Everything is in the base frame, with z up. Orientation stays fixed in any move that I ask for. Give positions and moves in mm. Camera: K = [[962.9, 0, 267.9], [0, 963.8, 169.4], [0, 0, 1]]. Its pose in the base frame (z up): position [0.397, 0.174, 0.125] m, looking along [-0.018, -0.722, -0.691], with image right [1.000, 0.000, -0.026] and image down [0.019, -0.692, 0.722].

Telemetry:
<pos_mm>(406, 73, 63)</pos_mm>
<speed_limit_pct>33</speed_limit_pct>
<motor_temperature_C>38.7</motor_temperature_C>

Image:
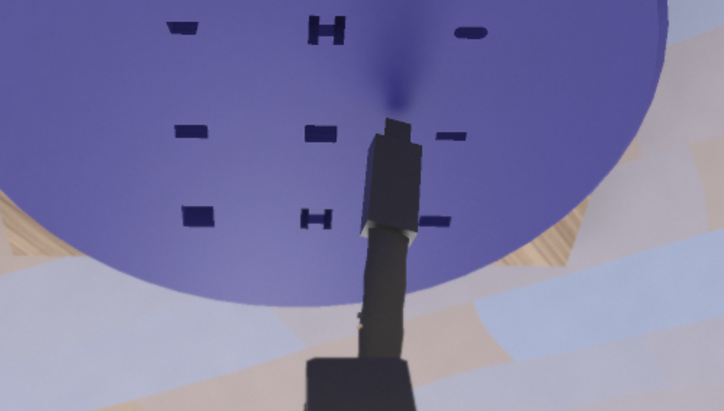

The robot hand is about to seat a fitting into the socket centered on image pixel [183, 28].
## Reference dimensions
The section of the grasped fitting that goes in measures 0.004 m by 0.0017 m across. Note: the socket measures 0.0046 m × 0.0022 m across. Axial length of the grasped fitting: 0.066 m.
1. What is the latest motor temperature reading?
38.7 C

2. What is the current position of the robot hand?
(406, 73, 63)

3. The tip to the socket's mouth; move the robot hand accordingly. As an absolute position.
(375, 89, 62)
